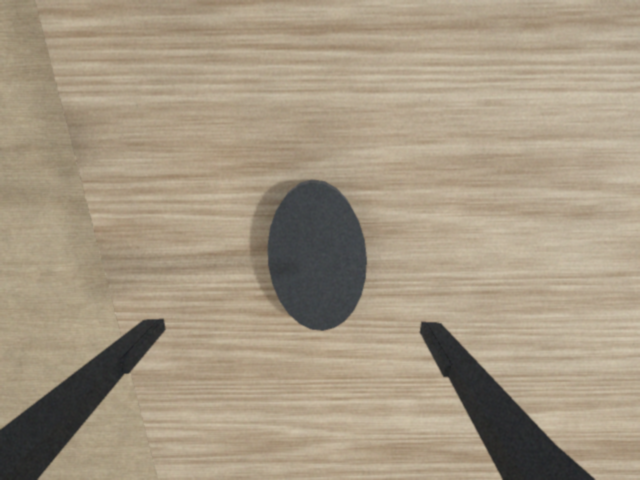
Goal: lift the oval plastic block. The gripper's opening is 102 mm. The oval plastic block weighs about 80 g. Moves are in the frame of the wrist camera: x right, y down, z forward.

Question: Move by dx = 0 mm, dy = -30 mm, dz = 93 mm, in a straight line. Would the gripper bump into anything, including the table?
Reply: Yes.

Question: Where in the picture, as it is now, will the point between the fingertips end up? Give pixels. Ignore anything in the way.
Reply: (304, 245)

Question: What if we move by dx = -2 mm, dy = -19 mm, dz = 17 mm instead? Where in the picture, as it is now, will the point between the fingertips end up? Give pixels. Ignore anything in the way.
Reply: (292, 272)

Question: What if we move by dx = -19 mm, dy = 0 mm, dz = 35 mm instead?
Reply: (262, 306)

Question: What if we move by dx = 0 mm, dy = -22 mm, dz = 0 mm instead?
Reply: (292, 269)

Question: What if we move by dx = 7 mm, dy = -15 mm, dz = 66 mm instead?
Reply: (314, 270)
